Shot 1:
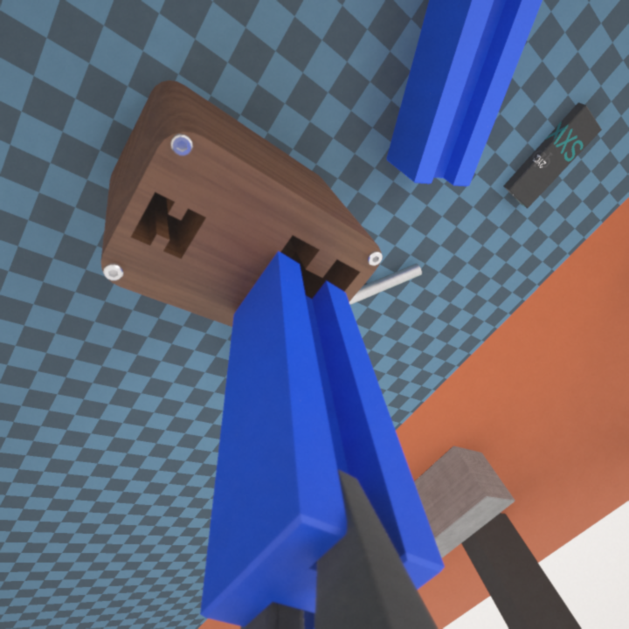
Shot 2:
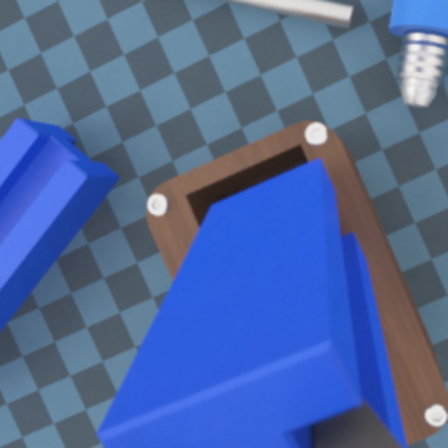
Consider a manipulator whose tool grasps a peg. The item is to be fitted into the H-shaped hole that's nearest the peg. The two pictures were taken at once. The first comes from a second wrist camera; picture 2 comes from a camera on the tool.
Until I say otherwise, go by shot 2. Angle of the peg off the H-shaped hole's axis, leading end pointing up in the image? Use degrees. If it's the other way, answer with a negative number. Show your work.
Leading end at [290, 233]
50 mm back along its center line: [284, 299]
If it were straight, that would be at [261, 247]
The difference has a component of 53.3 px down in the image
At about 4.52 px/mm, that's 53.3 / 4.52 = 11.8 mm
Its rear end leans asin(11.8 / 50) = 14° that way, so its leading end points up in the image
=> 14
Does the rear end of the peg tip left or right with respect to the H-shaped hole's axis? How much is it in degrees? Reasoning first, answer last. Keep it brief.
Leading end at [290, 233]
50 mm back along its center line: [284, 299]
If it were straight, that would be at [261, 247]
The difference has a component of 21.1 px right
At about 4.49 px/mm, that's 21.1 / 4.49 = 4.7 mm
Its rear end leans asin(4.7 / 50) = 5° that way, so its leading end points left
=> Right, 5°
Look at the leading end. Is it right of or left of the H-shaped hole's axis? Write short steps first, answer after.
Leading end at [290, 233], H-shaped hole at [267, 228]
Gap along the axis ≈ 4.3 mm
Pushed straight in, it lands at [292, 232]
Its miss has a component of 24.4 px right
Scale that way ≈ 3.38 px/mm
Offset = 24.4 / 3.38 = 7.2 mm
=> Right
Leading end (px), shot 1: [289, 302]
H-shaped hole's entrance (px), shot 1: [302, 289]
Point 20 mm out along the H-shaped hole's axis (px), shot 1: [316, 317]
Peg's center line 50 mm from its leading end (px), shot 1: [297, 376]
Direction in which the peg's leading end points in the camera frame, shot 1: [-0.10, -0.50, 0.86]
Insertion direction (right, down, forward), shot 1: [-0.30, -0.61, 0.73]
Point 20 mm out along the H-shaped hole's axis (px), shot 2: [256, 232]
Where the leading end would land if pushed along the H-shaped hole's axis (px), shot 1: [287, 296]
